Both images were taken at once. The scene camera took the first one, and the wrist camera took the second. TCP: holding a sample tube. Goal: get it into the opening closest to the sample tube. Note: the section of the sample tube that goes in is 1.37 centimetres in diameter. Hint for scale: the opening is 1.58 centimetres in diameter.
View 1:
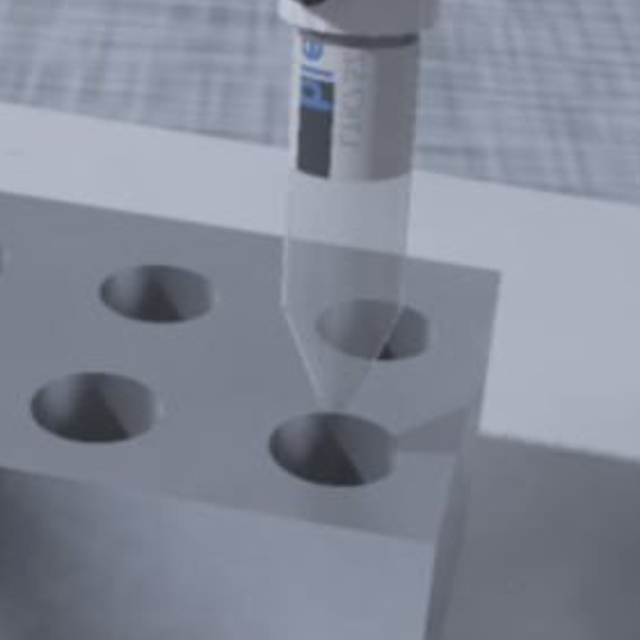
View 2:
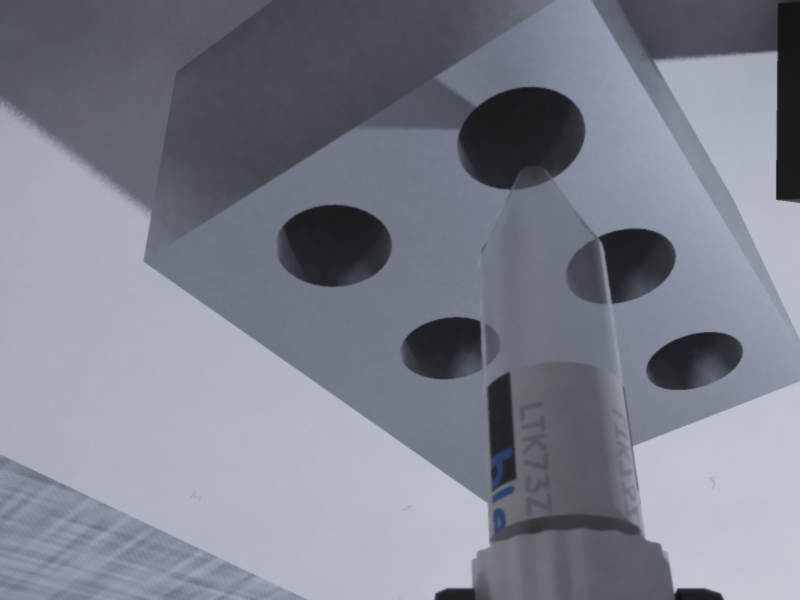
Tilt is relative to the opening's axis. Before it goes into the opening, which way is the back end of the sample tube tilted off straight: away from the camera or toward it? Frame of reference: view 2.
The back end is tilted 6° away from the camera.
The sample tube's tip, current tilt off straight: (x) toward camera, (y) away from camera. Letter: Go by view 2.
x
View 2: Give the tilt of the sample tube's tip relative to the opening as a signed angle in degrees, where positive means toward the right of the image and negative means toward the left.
+7°
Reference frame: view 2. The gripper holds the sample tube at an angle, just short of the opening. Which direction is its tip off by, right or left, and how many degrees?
Right, 7 degrees
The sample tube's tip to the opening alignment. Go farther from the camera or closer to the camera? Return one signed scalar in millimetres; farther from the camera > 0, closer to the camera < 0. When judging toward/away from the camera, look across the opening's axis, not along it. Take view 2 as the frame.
-0.3
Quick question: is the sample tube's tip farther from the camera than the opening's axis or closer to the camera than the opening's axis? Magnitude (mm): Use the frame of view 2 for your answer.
farther, 0.3 mm
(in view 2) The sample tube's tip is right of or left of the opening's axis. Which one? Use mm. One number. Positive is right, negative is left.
+0.3
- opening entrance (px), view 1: (335, 448)
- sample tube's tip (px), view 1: (336, 404)
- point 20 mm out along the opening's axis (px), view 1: (349, 301)
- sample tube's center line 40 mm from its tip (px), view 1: (355, 68)
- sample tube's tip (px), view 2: (532, 175)
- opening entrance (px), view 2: (521, 141)
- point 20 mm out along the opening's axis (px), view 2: (550, 258)
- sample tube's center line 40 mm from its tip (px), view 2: (562, 500)
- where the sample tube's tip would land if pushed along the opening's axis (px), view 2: (524, 141)
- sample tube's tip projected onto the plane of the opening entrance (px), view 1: (331, 449)
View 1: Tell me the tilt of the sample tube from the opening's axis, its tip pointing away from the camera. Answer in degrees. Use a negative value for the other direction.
-8
